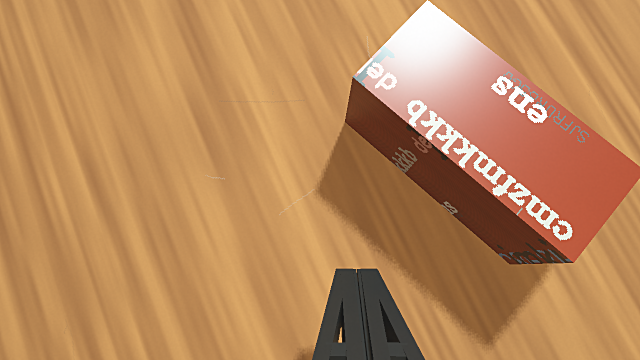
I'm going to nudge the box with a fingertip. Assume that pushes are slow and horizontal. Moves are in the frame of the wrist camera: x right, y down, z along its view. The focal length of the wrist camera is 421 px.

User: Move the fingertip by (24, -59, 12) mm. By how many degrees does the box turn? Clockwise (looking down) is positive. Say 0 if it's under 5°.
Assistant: 32

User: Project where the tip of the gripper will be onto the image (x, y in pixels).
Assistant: (432, 72)

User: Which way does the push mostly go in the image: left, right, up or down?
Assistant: up

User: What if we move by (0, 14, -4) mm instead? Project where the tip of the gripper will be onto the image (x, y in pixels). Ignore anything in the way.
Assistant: (357, 337)

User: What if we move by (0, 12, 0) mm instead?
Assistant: (356, 324)
